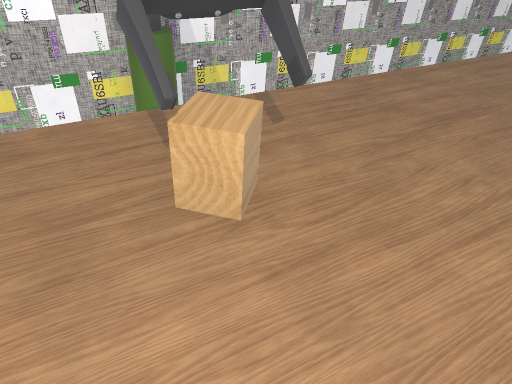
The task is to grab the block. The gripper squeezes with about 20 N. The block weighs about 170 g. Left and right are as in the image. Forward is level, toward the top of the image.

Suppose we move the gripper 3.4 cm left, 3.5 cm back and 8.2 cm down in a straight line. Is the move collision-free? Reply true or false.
false
